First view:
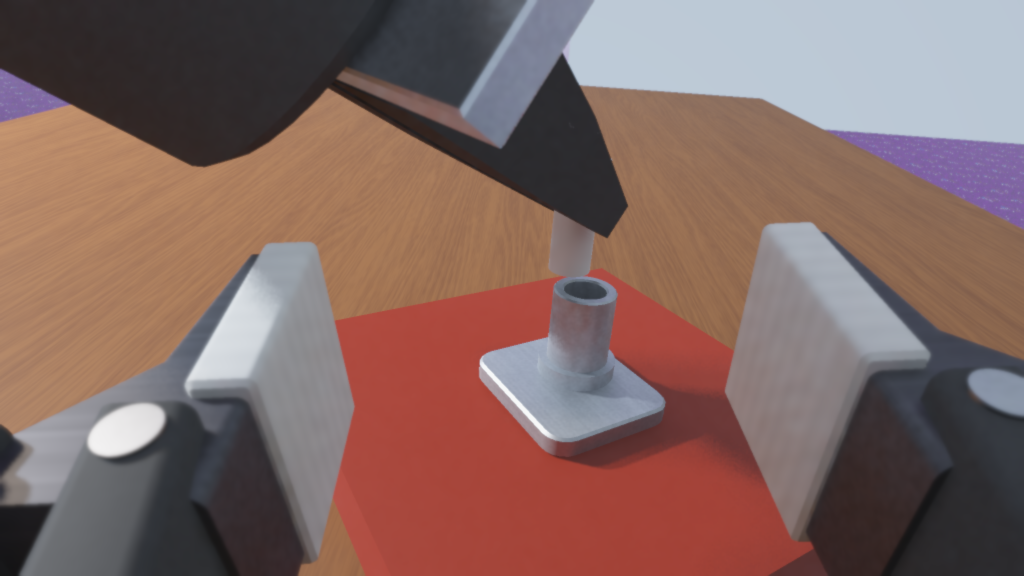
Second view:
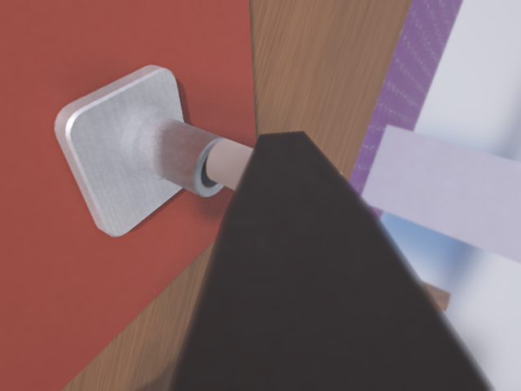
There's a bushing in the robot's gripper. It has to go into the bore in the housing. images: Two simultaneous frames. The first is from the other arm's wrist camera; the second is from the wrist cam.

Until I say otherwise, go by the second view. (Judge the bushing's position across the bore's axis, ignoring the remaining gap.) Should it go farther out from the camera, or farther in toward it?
Farther out from the camera, 4.9 mm.
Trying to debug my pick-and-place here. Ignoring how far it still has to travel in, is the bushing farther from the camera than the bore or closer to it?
Closer
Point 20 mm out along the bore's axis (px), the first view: (596, 210)
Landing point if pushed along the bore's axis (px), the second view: (208, 155)
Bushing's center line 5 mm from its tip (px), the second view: (238, 167)
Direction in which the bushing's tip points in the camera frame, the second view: [-0.82, -0.36, 0.44]
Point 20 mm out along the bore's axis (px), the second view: (285, 197)
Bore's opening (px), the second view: (216, 168)
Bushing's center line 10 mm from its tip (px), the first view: (573, 230)
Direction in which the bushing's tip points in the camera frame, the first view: [-0.06, 0.90, 0.44]
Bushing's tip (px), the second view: (220, 160)
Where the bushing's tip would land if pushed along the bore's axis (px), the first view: (567, 281)
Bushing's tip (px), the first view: (568, 268)
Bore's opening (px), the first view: (585, 289)
